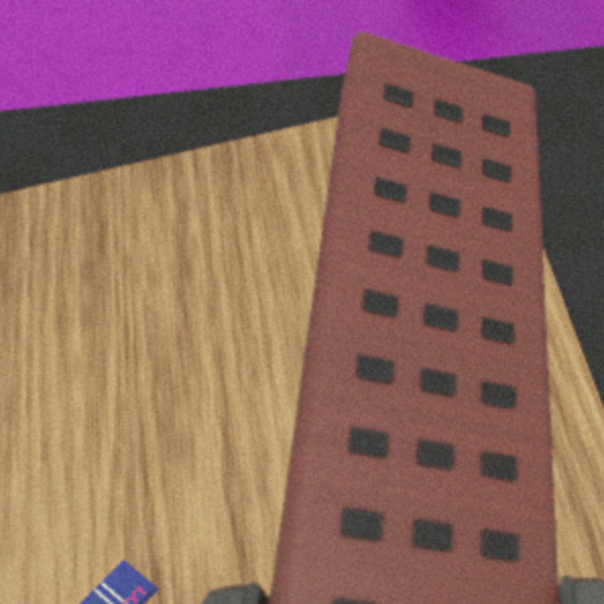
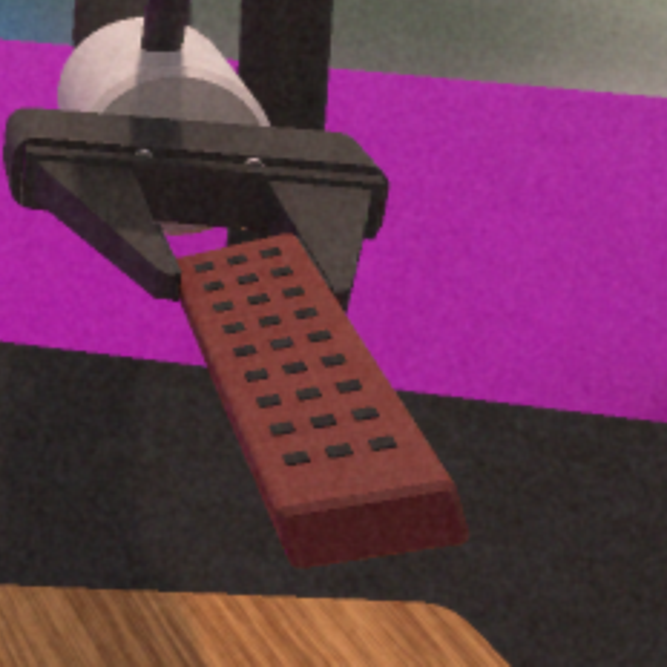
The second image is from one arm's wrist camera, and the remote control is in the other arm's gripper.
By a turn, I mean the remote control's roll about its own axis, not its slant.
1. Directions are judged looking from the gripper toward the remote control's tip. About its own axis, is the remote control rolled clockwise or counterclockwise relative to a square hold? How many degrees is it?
21 degrees clockwise
